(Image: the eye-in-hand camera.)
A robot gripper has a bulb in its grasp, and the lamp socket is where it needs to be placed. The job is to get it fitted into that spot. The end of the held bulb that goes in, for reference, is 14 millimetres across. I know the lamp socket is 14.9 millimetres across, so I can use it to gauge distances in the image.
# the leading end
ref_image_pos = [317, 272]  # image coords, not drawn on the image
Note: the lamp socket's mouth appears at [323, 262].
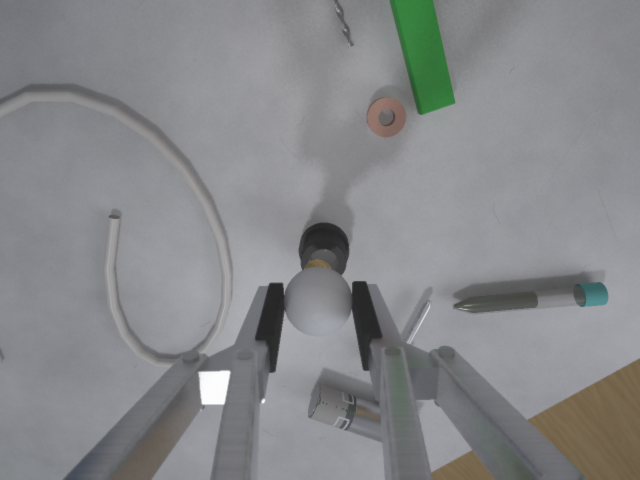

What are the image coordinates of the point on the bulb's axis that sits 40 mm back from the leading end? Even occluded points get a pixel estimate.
[318, 311]
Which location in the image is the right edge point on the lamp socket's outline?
[338, 263]
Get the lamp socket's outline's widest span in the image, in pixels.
29 px
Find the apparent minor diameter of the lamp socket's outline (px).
26 px
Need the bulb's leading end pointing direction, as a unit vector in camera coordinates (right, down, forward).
[-0.01, -0.30, 0.95]
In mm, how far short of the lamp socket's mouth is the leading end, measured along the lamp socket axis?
15.8 mm
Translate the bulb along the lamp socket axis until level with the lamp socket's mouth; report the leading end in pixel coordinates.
[318, 259]
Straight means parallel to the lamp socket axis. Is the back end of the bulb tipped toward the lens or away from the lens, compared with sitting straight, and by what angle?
Toward the lens, 3°
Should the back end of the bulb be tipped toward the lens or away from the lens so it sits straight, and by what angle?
Away from the lens, 3°
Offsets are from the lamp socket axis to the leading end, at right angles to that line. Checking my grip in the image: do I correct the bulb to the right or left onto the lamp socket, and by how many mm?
Right, 2.6 mm
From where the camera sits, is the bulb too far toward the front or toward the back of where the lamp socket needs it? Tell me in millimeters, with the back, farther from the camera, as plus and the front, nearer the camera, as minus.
-1.7 mm
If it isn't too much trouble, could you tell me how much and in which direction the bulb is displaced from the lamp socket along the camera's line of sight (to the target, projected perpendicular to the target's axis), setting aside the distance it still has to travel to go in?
1.7 mm toward the camera
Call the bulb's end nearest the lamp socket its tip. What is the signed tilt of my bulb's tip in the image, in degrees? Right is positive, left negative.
-2°
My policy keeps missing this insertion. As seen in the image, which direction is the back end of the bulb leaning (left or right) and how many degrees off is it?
Right, 2 degrees
